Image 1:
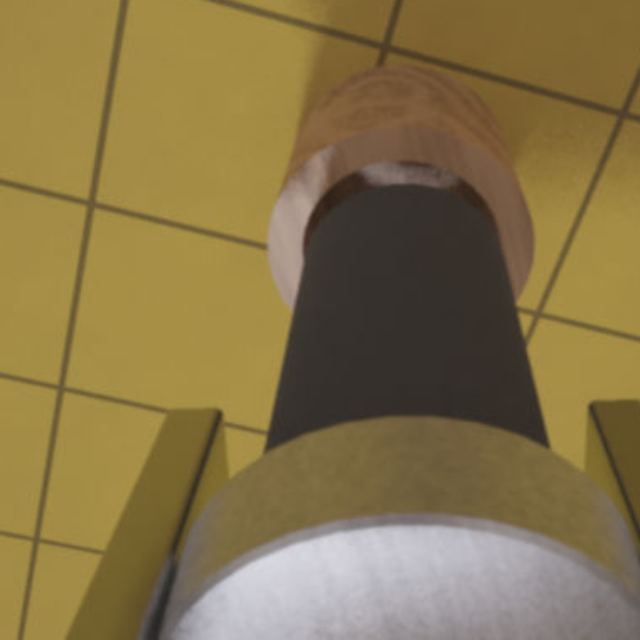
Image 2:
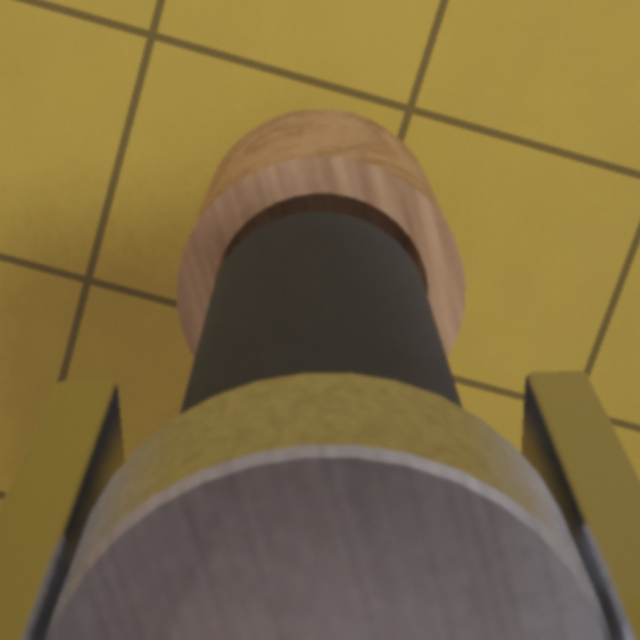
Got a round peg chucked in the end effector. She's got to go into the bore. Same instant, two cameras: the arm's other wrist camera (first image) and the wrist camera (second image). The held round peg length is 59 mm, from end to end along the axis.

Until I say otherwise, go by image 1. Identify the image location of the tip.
(404, 274)
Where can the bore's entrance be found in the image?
(401, 251)
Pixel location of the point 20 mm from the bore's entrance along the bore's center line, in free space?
(402, 332)
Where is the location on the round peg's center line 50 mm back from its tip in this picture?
(409, 601)
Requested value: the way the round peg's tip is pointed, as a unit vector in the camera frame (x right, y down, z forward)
[-0.01, -0.38, 0.93]
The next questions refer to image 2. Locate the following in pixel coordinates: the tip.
(319, 316)
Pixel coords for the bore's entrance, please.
(321, 296)
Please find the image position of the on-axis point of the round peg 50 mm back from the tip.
(325, 612)
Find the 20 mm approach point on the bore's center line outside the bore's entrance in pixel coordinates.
(322, 369)
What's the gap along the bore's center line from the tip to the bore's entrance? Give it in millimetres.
6.3 mm
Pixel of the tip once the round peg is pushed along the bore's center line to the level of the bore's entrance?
(318, 296)
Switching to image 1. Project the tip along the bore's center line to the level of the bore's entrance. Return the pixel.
(404, 251)
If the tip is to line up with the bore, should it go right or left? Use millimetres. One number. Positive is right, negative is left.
-0.4
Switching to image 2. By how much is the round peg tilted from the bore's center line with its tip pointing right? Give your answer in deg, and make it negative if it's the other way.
0
